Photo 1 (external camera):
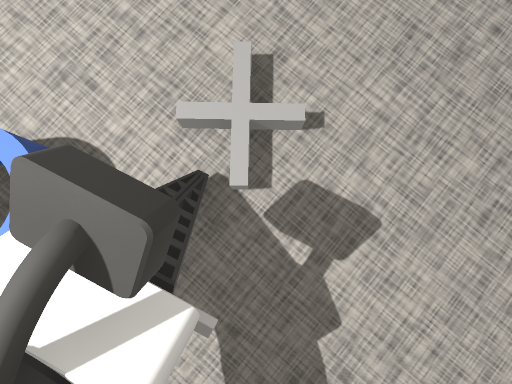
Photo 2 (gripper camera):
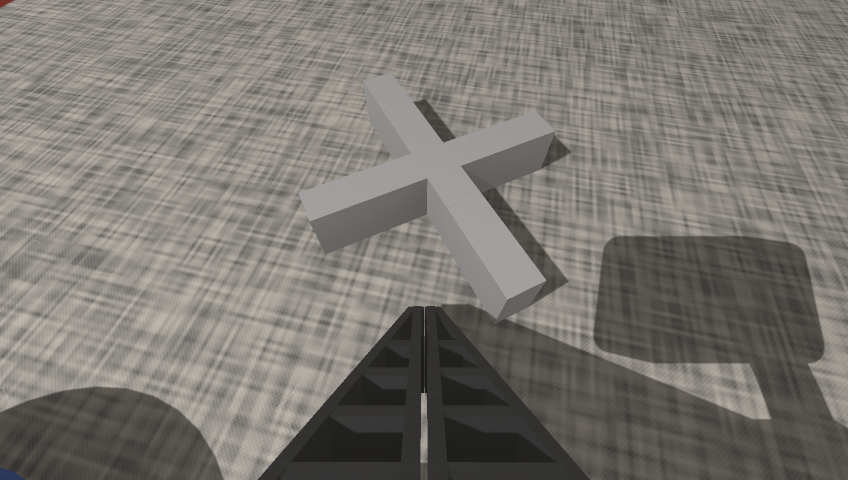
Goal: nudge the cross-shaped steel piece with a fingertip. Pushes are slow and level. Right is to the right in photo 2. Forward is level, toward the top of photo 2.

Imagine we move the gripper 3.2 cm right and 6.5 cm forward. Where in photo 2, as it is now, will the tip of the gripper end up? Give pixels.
(497, 181)

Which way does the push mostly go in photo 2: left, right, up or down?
up

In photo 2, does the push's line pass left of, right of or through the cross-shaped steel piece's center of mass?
Right of it

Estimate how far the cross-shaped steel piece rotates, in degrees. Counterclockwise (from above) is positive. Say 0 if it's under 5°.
36

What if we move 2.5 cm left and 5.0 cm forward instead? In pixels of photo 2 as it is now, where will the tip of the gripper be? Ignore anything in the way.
(363, 208)

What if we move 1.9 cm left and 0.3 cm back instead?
(364, 339)
